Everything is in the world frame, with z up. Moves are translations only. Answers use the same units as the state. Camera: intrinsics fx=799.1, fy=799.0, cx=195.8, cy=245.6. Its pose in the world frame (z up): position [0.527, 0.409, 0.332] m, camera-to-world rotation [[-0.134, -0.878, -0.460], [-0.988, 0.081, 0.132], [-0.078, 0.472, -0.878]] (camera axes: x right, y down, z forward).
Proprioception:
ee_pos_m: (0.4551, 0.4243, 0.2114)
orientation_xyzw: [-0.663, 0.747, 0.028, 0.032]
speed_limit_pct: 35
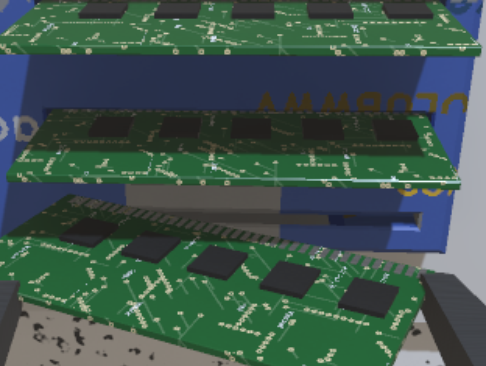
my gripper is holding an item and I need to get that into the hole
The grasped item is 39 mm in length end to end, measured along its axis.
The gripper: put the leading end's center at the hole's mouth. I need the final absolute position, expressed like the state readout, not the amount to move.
(0.4491, 0.4256, 0.1927)
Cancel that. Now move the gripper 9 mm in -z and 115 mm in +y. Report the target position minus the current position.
(0.0000, 0.1150, -0.0090)
